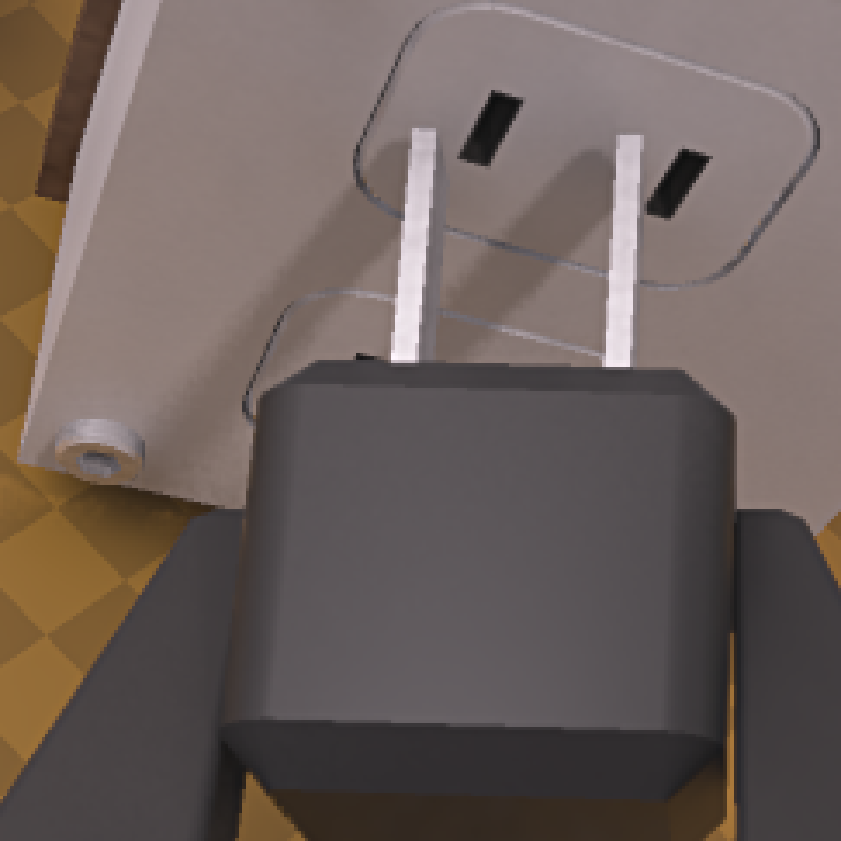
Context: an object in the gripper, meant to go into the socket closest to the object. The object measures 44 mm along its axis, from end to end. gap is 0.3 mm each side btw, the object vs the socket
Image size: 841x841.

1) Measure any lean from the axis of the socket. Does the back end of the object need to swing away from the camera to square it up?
No

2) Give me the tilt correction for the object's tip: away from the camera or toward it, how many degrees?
Away from the camera, 10.1°

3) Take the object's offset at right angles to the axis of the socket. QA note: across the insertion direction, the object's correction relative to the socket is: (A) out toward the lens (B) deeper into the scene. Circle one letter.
B

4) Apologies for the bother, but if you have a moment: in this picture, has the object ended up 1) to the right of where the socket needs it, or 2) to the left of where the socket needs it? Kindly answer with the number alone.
2

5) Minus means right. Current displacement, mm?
3.3 mm

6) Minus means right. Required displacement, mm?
-3.3 mm

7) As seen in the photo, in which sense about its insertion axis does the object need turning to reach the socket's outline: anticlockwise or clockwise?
clockwise
